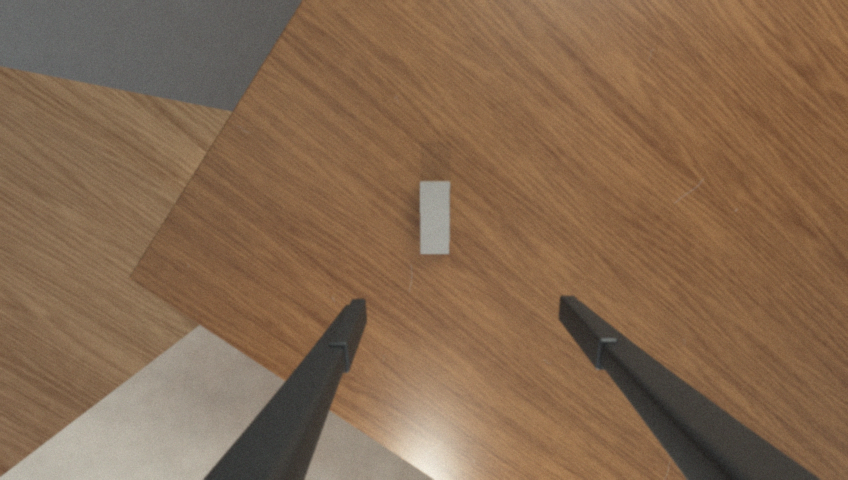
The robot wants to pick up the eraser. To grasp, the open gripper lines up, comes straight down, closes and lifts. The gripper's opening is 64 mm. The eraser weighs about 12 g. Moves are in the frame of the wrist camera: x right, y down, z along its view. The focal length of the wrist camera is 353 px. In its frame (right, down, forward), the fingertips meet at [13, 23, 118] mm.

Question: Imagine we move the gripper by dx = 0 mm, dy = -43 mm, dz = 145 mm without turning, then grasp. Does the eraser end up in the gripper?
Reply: No

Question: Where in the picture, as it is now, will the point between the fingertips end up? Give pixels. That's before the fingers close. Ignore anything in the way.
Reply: [441, 212]

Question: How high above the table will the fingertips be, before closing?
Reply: 18 mm

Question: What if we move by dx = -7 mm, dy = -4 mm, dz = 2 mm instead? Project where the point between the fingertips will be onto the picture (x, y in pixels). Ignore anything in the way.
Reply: [440, 296]

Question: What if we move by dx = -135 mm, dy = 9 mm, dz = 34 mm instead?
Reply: [141, 314]

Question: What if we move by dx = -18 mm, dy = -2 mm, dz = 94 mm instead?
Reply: [415, 274]

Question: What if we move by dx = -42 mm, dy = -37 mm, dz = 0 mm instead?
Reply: [336, 199]
